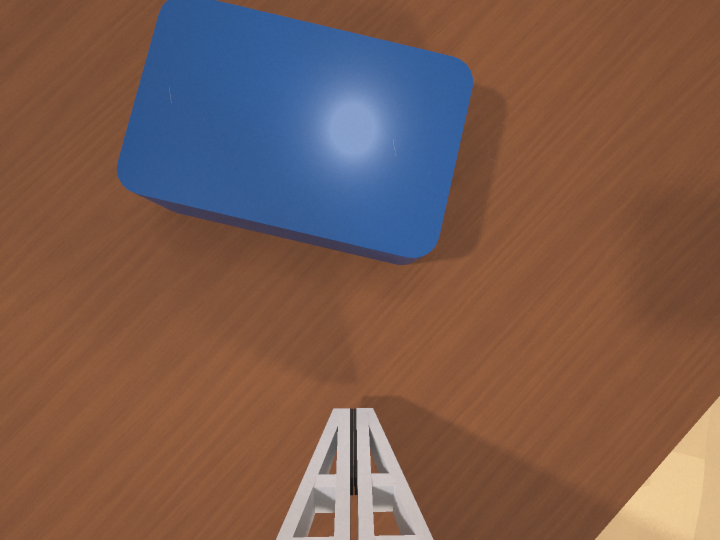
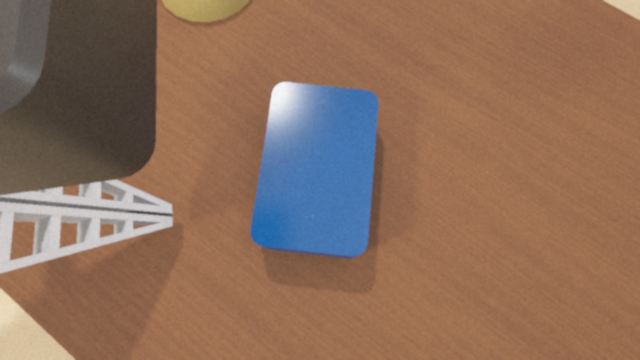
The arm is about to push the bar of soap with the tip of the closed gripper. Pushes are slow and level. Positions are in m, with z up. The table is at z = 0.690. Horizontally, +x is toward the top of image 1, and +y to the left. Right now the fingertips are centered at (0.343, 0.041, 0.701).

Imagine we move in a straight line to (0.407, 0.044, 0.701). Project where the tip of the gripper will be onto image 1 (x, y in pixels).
(344, 182)

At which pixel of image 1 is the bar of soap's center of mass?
(303, 141)

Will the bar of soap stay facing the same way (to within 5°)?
No

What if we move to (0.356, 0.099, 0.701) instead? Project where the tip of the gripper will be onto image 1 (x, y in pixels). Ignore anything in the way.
(140, 369)

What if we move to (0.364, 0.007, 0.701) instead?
(480, 338)

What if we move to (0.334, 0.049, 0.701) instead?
(326, 451)

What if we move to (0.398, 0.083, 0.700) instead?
(203, 213)
